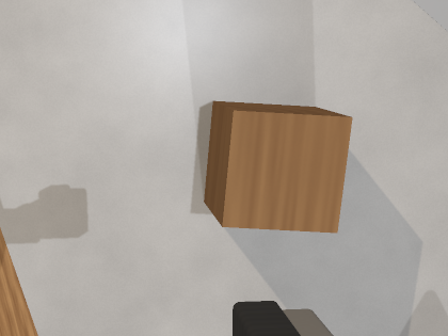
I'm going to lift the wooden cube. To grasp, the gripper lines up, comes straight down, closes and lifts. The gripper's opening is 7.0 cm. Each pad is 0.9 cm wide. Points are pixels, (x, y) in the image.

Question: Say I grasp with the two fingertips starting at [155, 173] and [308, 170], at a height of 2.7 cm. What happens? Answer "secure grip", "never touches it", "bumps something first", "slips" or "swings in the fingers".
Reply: bumps something first
